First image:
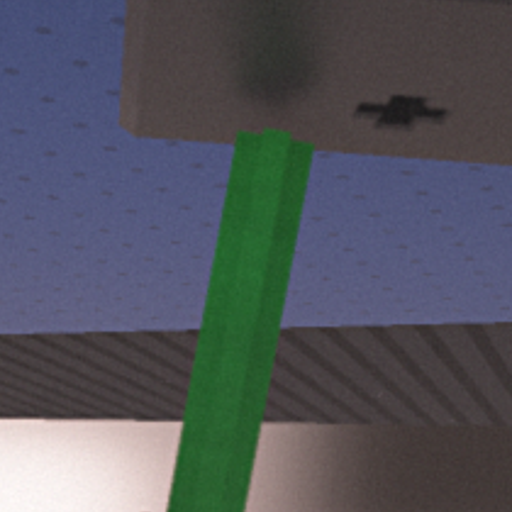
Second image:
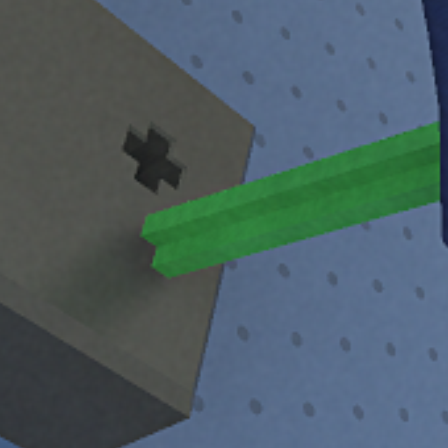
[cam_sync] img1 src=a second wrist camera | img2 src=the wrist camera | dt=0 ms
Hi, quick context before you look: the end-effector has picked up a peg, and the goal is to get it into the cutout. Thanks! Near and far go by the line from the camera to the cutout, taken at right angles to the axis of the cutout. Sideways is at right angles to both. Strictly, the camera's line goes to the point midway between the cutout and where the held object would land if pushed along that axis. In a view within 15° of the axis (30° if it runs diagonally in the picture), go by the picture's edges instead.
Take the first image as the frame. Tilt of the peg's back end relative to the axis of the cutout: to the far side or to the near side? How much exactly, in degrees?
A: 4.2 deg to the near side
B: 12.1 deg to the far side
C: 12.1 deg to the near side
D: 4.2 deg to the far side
D

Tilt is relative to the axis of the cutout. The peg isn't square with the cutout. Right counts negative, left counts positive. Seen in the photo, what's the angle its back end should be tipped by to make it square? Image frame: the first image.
-7.3°

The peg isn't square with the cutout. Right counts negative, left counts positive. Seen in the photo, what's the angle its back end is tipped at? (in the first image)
7.3°

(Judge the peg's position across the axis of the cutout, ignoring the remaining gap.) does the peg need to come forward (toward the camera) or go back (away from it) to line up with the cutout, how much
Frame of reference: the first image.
forward, 1.0 mm

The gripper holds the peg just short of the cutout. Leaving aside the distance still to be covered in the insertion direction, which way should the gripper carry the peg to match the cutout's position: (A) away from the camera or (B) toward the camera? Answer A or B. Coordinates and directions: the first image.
B
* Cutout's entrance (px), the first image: [402, 113]
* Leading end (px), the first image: [275, 140]
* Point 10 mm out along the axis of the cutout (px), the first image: [396, 219]
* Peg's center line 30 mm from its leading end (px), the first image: [216, 451]
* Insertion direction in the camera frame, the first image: [0.07, -1.00, 0.05]
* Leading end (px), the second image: [168, 243]
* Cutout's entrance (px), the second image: [155, 159]
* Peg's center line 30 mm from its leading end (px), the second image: [385, 177]
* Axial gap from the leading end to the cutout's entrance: 2.4 mm
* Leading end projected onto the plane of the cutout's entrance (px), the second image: [153, 251]
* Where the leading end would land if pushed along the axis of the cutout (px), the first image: [277, 115]

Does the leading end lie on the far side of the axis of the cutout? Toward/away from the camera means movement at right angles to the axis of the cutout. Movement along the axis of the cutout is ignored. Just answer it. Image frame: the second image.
No

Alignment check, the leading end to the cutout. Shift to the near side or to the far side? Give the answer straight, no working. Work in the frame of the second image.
Far side

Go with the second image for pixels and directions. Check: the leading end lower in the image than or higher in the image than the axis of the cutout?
Lower

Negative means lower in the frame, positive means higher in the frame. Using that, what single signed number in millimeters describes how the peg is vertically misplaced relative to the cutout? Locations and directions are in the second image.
-8.7 mm
